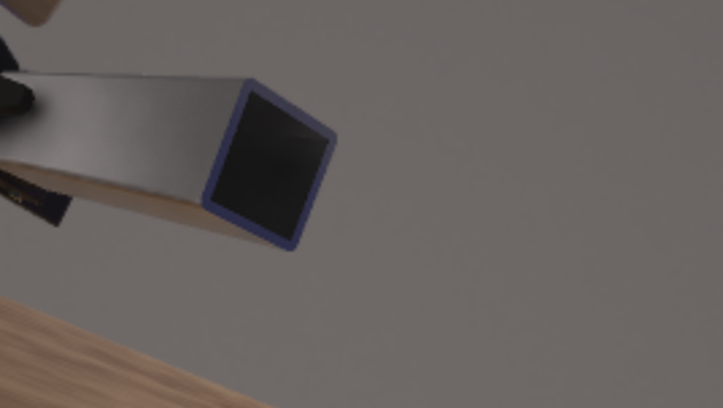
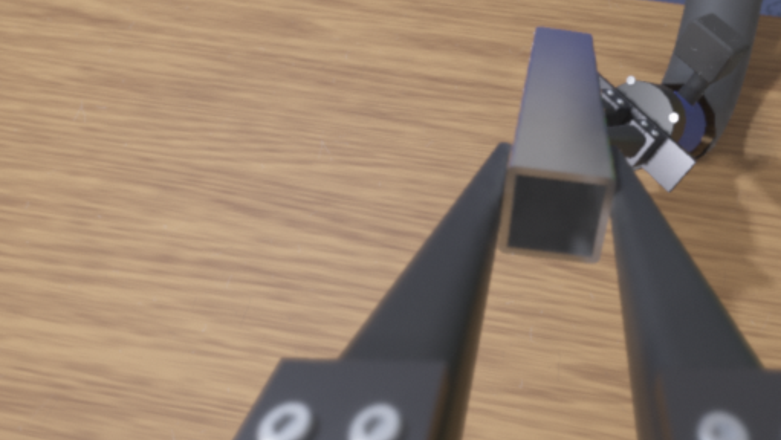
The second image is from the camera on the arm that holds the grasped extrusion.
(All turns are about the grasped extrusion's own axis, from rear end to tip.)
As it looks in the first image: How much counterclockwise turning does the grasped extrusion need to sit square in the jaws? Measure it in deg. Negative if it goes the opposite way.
-6
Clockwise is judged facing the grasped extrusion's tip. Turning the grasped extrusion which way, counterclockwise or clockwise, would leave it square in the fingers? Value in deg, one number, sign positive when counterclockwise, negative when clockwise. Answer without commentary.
-6
